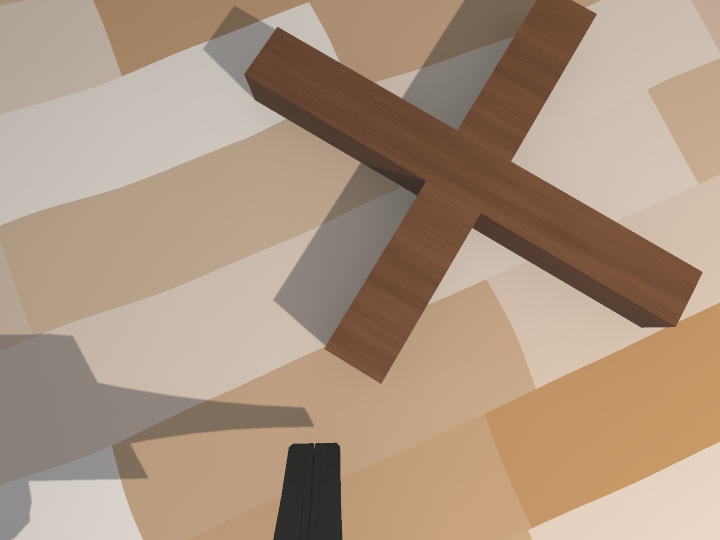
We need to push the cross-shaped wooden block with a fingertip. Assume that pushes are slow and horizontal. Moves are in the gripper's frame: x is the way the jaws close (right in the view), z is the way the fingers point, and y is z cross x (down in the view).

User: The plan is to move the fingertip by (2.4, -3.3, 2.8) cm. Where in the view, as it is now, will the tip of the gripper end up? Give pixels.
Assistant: (398, 289)

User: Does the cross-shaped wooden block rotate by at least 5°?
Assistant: No.

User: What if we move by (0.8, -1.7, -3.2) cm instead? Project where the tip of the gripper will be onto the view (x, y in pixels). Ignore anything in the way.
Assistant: (340, 532)

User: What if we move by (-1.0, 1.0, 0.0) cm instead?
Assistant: (282, 468)
